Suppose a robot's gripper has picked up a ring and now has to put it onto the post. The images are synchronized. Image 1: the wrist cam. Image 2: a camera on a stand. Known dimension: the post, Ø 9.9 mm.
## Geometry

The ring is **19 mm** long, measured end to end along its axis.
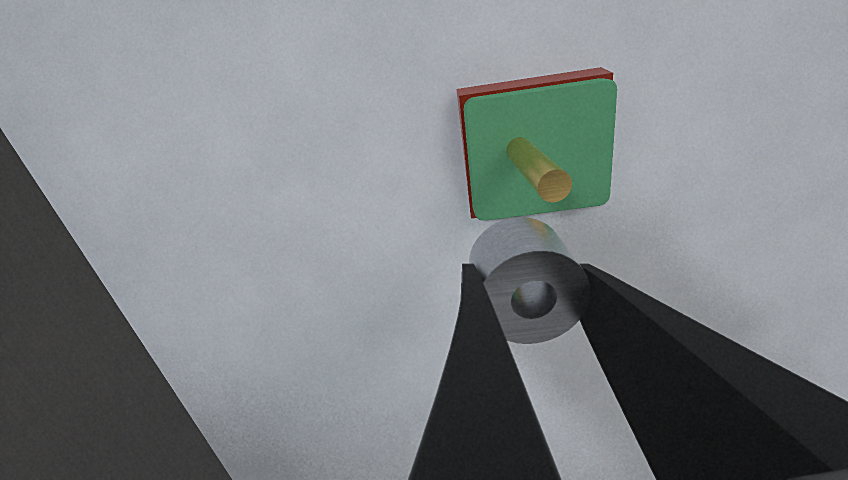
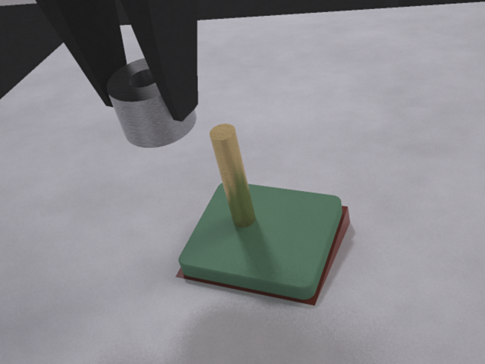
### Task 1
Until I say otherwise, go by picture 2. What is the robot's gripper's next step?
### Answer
Shift the ring 20.7 mm right and 4.0 mm away from the camera. Then guide it straight on.
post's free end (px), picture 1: [554, 186]
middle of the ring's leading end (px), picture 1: [515, 259]
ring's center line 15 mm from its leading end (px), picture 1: [529, 289]
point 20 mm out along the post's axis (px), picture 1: [579, 211]
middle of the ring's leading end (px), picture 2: [160, 124]
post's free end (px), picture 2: [222, 131]
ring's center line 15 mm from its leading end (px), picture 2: [148, 89]
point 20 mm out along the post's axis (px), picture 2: [211, 87]
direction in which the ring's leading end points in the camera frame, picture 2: [0.17, 0.72, 0.67]
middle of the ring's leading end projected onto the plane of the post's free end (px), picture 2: [170, 153]
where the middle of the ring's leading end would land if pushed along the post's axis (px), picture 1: [506, 238]
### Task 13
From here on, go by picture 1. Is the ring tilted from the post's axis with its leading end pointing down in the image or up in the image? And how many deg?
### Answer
0°
